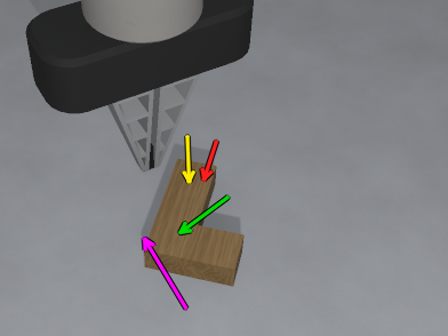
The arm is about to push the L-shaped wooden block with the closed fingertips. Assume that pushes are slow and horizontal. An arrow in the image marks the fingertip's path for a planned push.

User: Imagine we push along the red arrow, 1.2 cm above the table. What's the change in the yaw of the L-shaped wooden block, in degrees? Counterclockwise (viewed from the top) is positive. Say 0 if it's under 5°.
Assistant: 0

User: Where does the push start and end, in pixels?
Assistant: From (216, 141) to (204, 179)
